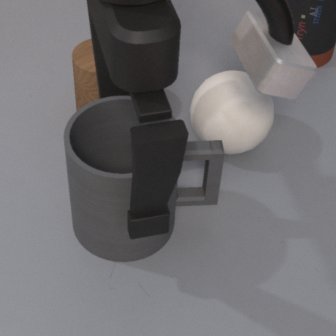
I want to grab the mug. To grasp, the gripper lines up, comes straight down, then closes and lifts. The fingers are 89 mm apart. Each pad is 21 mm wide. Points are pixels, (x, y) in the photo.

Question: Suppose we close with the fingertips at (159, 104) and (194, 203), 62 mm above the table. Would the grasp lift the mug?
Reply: Yes.
